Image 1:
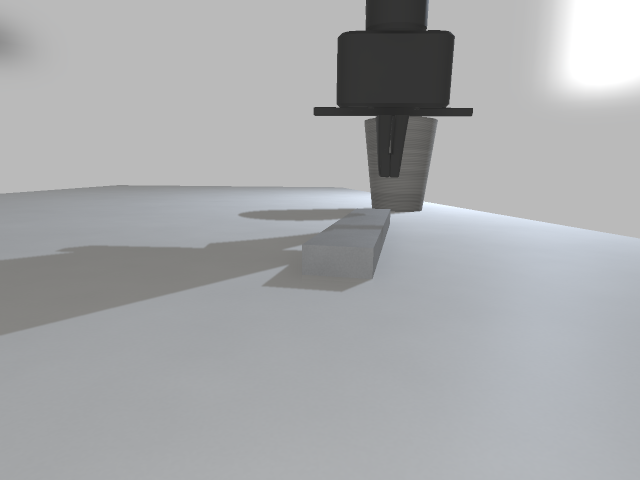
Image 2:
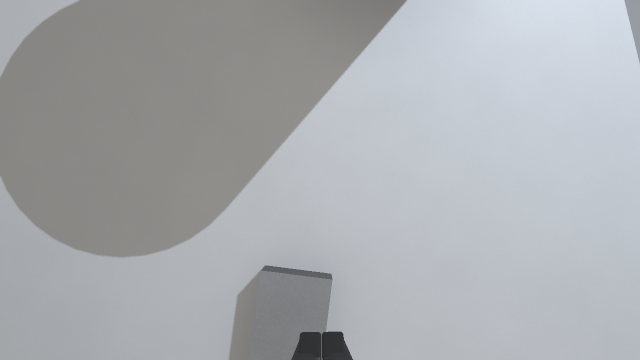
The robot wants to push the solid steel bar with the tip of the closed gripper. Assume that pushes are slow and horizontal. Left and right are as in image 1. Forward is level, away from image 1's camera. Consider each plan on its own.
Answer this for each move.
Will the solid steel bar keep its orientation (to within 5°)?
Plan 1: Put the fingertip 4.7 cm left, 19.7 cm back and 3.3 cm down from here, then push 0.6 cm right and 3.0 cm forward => Yes
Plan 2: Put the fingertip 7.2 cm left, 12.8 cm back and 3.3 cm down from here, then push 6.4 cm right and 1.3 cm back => No
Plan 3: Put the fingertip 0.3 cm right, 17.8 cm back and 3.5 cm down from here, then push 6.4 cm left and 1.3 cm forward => No
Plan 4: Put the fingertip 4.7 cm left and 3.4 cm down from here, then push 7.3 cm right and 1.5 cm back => No
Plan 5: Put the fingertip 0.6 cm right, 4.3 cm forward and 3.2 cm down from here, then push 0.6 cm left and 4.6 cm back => Yes
